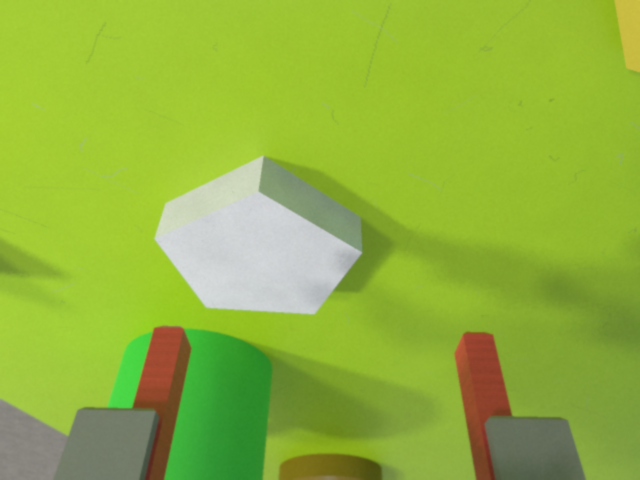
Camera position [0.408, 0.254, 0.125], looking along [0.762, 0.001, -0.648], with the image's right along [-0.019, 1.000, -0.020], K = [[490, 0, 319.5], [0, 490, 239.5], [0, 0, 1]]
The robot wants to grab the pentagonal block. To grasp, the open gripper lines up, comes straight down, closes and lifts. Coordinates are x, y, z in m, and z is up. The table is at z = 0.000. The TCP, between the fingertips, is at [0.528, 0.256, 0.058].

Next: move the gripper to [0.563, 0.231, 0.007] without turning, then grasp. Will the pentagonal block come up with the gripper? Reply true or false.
true

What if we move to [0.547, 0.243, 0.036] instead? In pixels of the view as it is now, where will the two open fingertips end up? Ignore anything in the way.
[173, 304] and [395, 308]
